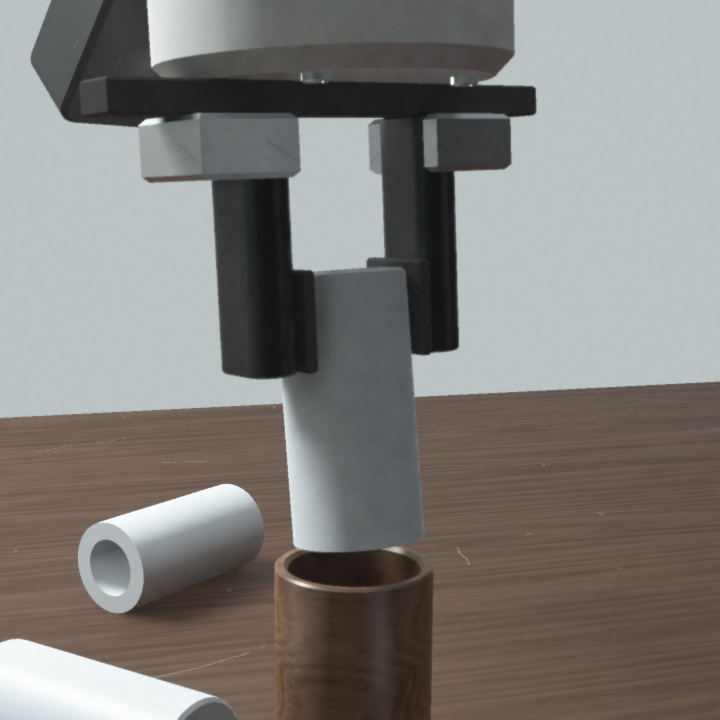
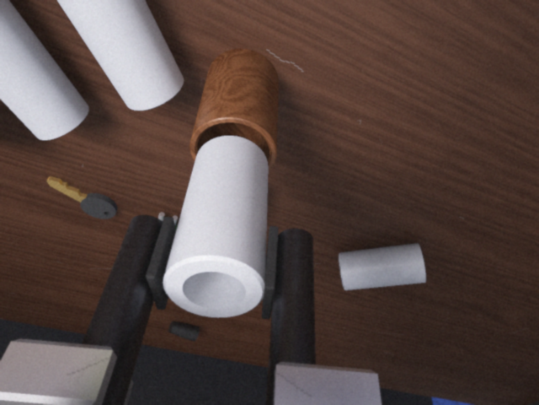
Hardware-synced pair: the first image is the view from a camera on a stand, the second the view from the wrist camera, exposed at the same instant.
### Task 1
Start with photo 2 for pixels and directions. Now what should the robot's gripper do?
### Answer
Swing the gripped pipe's rear end 8° away from the camera, pivoting on its tip. Move the gripped pipe 1 mm toward the camera. Then guide it straight in.
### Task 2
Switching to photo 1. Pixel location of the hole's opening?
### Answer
(354, 563)
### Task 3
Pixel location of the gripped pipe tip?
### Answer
(359, 538)
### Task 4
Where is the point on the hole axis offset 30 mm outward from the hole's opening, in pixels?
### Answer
(355, 410)
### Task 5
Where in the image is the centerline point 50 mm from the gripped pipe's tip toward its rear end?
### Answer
(339, 277)
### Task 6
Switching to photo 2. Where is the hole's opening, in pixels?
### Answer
(233, 153)
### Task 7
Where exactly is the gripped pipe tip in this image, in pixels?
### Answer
(231, 166)
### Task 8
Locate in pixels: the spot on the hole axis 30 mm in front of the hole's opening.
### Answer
(223, 221)
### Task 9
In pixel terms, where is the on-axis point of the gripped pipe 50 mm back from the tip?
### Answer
(214, 287)
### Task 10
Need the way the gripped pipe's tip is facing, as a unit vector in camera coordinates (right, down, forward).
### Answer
[0.01, -0.66, 0.75]
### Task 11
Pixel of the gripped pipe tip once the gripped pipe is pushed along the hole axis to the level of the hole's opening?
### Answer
(233, 156)
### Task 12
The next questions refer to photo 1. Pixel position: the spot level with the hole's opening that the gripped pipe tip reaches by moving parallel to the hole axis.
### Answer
(359, 565)
